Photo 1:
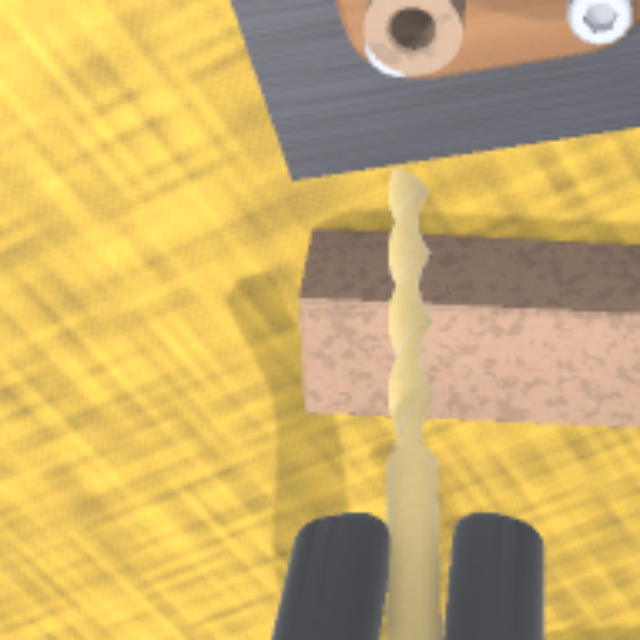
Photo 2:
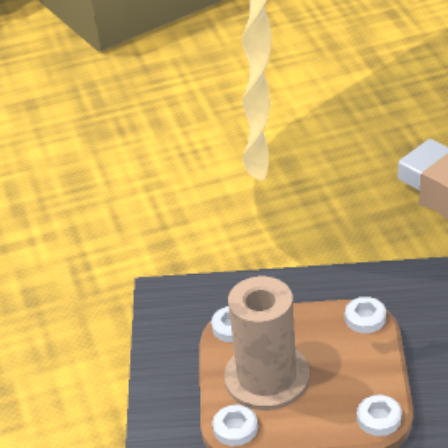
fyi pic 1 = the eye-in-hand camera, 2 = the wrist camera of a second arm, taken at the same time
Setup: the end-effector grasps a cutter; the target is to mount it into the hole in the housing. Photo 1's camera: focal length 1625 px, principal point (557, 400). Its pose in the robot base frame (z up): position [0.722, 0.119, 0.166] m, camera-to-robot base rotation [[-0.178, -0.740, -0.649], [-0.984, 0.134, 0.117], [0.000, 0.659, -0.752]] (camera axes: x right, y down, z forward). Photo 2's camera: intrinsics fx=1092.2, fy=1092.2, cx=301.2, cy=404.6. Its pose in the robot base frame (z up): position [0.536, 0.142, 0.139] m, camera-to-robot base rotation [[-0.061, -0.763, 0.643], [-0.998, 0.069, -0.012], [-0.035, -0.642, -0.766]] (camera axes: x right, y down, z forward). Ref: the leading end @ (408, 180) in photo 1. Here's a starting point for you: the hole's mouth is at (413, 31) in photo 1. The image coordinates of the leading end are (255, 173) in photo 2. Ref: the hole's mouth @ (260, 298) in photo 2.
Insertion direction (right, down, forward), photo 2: [0.03, 0.64, 0.77]
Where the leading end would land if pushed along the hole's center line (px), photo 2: (266, 304)
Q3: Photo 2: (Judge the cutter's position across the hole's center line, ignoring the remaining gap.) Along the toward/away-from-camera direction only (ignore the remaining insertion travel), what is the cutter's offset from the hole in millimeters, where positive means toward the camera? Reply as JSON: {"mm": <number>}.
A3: {"mm": 1.4}
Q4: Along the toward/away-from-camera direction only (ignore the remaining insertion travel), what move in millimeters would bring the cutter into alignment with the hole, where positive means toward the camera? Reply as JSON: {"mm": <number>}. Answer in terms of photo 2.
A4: {"mm": -1.4}
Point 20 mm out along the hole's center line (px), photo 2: (250, 189)
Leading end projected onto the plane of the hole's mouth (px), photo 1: (425, 42)
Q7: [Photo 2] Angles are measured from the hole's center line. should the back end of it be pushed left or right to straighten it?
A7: left
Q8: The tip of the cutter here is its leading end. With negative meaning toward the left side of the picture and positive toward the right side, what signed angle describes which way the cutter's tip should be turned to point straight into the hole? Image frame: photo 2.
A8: +4.1°
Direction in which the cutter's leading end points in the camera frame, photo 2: [-0.04, 0.62, 0.78]
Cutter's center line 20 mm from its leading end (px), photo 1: (410, 331)
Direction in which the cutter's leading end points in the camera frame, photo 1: [-0.08, -0.67, 0.74]
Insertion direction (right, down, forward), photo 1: [0.00, -0.66, 0.75]
